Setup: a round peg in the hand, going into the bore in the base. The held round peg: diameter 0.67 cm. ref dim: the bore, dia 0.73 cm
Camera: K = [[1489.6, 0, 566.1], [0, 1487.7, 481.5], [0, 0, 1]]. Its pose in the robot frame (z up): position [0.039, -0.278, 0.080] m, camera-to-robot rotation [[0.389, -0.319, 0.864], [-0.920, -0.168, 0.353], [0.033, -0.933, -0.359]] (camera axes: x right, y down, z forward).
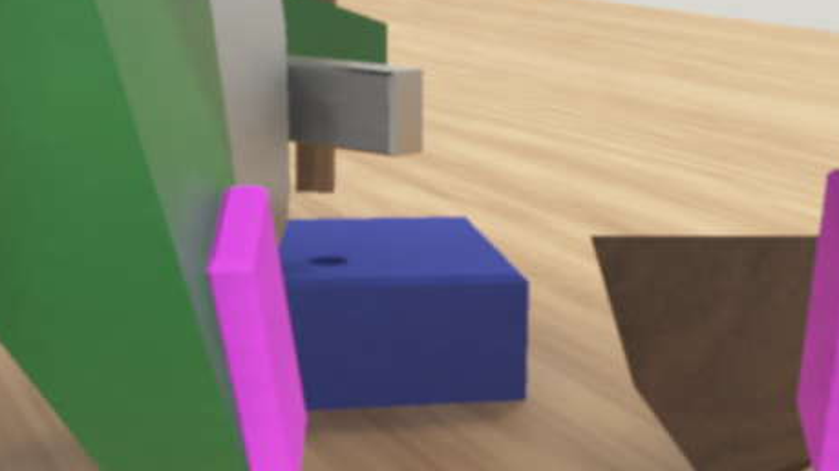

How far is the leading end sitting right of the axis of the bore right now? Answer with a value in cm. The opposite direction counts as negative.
-0.18
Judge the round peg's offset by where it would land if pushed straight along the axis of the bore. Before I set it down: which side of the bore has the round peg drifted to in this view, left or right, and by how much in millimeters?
Left, 1.8 millimeters
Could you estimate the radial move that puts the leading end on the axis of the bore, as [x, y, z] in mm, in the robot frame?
[-0.5, -2.4, 0.0]
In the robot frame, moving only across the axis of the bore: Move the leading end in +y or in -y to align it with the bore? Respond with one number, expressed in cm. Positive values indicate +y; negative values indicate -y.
-0.24
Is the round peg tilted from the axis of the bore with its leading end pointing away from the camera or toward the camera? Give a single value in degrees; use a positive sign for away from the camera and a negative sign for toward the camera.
-10
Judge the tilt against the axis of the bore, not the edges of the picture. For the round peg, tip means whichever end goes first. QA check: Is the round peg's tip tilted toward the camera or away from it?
The tip is tilted 10° toward the camera.
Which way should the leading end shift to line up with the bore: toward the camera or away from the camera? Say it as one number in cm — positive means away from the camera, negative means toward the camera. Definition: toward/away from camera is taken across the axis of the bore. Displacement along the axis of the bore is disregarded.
-0.17
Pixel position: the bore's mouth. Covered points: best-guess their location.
[327, 261]
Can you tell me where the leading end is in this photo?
[314, 192]
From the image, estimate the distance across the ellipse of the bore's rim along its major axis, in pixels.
43 px
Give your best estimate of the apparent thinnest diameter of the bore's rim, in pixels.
9 px
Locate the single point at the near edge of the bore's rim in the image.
[327, 265]
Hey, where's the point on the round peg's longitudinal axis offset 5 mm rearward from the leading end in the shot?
[315, 162]
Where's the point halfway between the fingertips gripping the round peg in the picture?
[331, 41]
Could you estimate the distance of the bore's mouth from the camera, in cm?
26.3 cm
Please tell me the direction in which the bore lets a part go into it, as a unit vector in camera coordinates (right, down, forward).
[-0.03, 0.93, 0.36]
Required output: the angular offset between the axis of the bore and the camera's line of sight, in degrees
77°
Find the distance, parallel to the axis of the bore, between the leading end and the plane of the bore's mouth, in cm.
1.14 cm
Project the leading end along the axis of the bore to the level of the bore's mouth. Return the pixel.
[316, 258]
